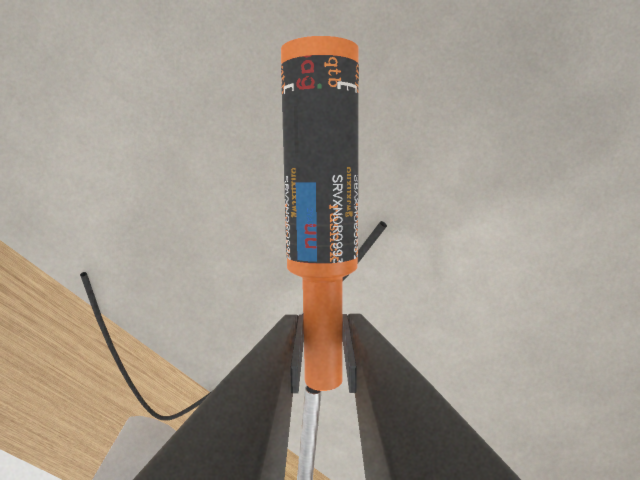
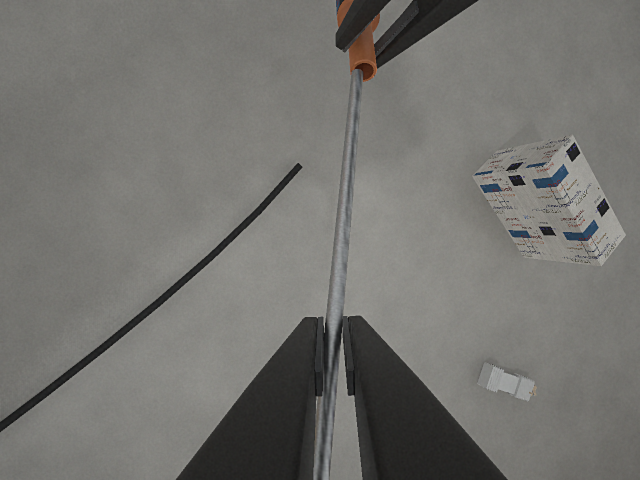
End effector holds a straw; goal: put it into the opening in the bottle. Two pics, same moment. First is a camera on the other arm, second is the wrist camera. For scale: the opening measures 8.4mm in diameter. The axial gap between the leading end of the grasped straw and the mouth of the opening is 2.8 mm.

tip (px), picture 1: [313, 388]
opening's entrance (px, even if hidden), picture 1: [323, 381]
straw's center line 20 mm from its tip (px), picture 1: [308, 445]
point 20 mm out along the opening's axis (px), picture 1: [324, 442]
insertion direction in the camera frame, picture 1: [-0.01, -0.99, -0.17]
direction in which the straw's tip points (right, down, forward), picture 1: [0.09, -0.97, -0.24]
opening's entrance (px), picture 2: [363, 71]
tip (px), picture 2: [357, 74]
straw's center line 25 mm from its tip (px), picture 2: [353, 119]
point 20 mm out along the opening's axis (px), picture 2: [367, 107]
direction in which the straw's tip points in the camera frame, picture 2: [0.11, -0.89, 0.45]
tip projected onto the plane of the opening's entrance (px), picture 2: [356, 69]
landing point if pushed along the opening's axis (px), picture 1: [313, 379]

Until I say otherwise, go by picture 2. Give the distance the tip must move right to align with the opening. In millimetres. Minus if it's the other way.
+3

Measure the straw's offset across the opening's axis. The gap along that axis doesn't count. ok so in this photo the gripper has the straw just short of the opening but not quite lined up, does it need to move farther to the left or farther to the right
farther to the right

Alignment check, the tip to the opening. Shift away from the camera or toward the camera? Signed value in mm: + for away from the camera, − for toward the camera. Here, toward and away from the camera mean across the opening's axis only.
+2

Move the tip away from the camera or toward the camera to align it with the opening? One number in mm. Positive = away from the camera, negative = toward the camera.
+2
